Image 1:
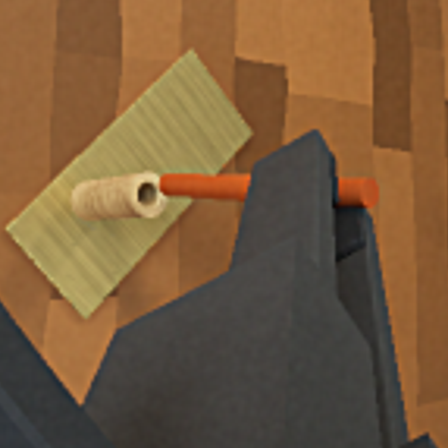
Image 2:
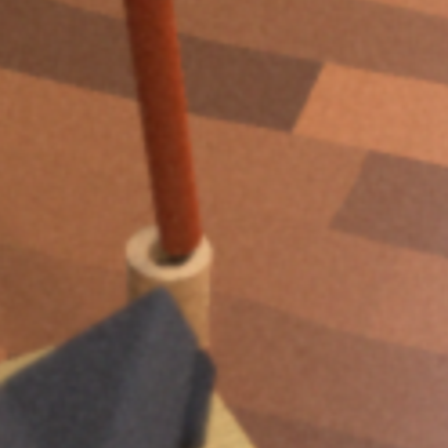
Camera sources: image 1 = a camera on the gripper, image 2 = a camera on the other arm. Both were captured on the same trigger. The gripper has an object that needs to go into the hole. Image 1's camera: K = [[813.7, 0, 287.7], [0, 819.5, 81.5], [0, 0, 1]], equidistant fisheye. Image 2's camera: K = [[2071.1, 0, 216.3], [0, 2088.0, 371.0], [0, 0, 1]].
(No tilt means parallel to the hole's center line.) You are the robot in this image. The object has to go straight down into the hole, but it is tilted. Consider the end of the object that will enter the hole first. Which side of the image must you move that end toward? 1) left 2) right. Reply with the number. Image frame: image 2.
1
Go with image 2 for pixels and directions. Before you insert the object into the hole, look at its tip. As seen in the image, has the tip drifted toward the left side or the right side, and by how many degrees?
The right side, 6.8 degrees
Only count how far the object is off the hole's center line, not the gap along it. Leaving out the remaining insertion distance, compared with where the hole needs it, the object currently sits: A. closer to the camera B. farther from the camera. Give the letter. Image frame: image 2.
A
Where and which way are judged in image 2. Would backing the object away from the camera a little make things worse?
No
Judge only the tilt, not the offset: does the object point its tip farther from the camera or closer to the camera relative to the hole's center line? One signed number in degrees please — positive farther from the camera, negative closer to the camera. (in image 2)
+5.4
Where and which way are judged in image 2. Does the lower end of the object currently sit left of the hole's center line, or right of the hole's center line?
right
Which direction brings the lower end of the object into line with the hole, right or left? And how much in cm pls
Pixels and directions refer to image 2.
left, 0.15 cm
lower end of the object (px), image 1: (167, 184)
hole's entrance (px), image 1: (149, 194)
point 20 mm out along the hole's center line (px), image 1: (190, 190)
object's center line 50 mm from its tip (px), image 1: (313, 191)
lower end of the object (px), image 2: (180, 239)
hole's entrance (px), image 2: (168, 251)
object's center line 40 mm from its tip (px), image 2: (148, 6)
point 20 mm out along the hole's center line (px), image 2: (172, 134)
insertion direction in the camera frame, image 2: [-0.04, 0.71, 0.70]
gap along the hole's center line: 0.50 cm
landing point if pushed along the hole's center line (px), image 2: (179, 267)
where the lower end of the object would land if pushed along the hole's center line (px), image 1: (157, 186)
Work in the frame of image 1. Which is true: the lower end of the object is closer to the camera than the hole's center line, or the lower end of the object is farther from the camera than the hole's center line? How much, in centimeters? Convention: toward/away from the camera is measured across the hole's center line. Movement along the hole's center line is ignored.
farther, 0.29 cm
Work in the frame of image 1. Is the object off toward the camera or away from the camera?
away from the camera
